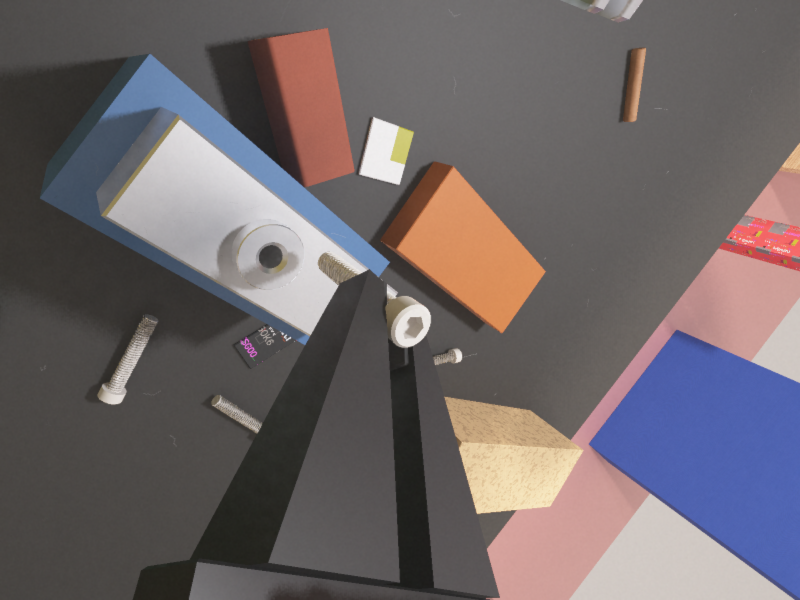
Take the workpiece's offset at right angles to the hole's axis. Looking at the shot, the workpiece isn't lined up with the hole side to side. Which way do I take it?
Left

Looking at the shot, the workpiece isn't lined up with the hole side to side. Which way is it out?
Right

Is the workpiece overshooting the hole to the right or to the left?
right
